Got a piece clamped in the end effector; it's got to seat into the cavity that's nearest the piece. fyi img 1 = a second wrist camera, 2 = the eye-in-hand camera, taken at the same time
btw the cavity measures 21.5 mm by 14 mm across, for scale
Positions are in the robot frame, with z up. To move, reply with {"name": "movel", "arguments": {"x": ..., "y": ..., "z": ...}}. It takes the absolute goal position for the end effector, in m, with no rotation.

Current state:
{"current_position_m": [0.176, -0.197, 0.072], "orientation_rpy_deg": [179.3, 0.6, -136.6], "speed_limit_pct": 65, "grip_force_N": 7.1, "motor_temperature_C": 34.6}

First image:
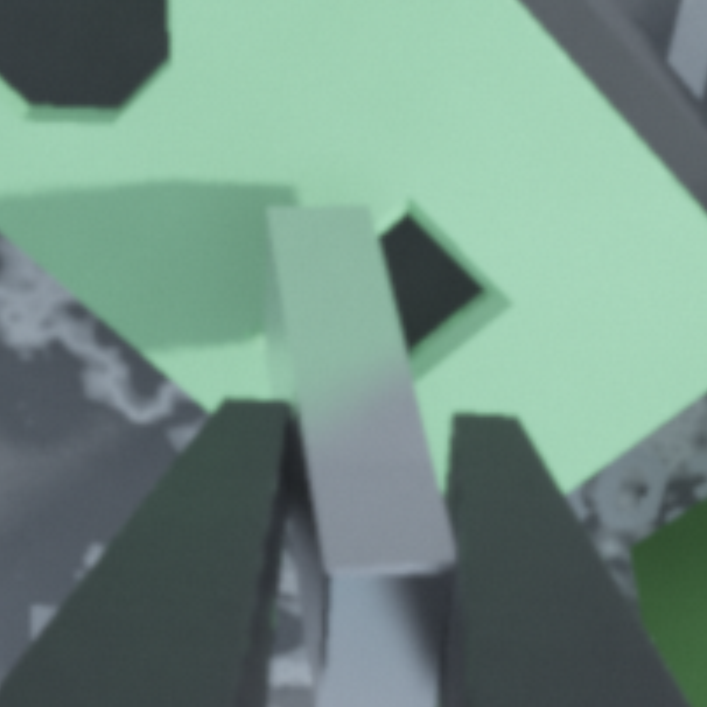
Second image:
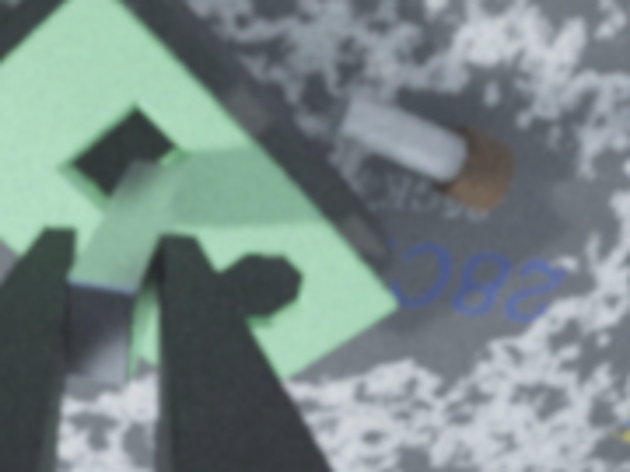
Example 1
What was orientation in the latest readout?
[179.3, 0.6, -136.6]

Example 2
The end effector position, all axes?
[0.176, -0.197, 0.072]

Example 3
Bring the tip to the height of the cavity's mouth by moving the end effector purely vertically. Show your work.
Now at [0.176, -0.197, 0.072]
Move by [0.000, 0.000, -0.004]
x: 0.176 + 0.000 = 0.176
y: -0.197 + 0.000 = -0.197
z: 0.072 - 0.004 = 0.068
So: {"name": "movel", "arguments": {"x": 0.176, "y": -0.197, "z": 0.068}}

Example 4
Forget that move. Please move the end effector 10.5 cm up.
{"name": "movel", "arguments": {"x": 0.176, "y": -0.197, "z": 0.177}}
